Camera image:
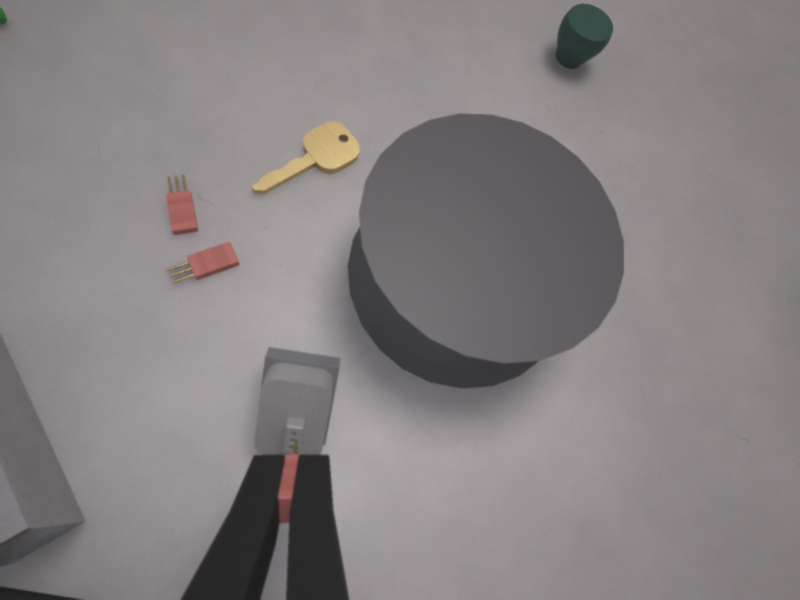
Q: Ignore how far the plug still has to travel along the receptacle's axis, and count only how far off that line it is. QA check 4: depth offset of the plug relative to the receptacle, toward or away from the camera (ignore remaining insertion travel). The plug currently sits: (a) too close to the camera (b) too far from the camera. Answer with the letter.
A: a
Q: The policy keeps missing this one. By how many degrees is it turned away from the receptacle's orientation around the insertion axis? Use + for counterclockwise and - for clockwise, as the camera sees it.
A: 9°
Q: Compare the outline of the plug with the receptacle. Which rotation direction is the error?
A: Counterclockwise
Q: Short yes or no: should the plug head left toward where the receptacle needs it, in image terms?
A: Yes
